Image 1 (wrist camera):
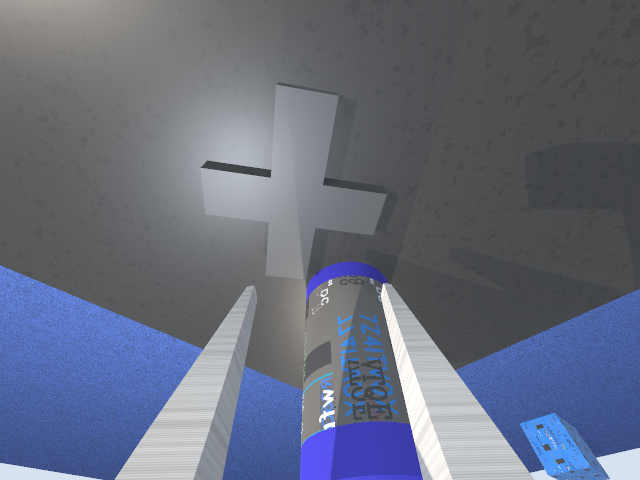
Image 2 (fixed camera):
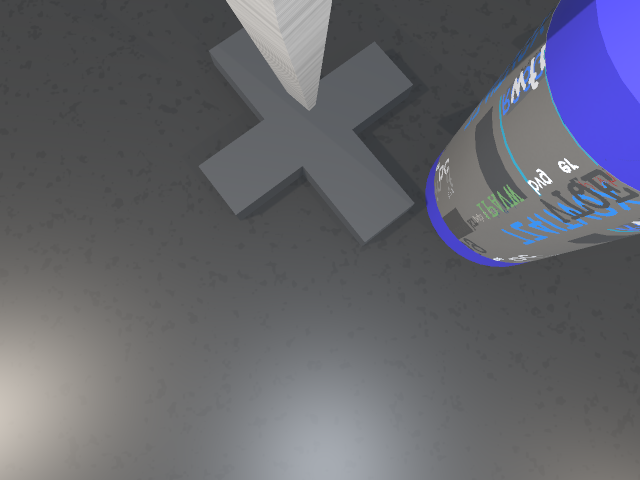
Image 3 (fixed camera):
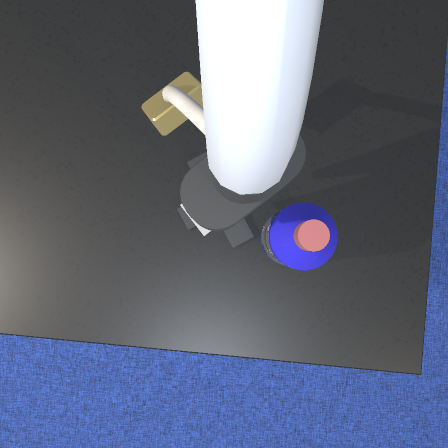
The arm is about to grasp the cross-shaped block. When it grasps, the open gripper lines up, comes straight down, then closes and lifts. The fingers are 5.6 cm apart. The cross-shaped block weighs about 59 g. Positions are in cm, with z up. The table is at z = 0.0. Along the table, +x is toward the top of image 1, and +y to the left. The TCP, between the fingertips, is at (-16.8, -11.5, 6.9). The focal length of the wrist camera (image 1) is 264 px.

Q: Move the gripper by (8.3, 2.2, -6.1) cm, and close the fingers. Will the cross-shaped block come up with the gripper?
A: No.

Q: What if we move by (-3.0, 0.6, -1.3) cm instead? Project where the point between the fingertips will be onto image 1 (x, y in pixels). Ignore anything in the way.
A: (308, 310)

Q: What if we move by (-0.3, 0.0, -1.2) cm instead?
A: (318, 276)

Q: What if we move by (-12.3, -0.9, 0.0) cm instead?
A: (332, 410)

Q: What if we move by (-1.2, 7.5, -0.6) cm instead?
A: (164, 301)
